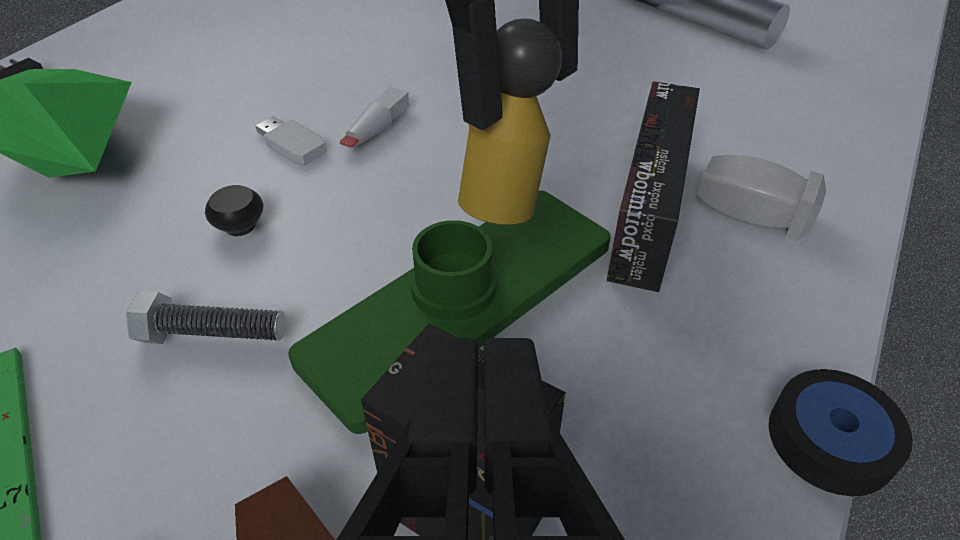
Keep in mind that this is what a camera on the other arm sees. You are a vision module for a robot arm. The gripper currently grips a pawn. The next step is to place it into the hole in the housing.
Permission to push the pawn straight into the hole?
Not yet. Tilt the pawn's tail end 9 degrees left and 15 degrees to the near side, pivoting on its bottom. Move the pawn 1.6 cm left and 1.2 cm to the far side. Then slide it straight in.
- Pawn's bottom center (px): x=495, y=207
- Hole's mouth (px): x=452, y=246
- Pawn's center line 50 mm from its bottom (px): x=522, y=61
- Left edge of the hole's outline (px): x=417, y=247
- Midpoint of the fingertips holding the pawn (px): x=522, y=95
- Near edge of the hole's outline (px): x=451, y=272
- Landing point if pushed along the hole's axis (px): x=494, y=268
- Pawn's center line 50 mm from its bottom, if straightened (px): x=497, y=76
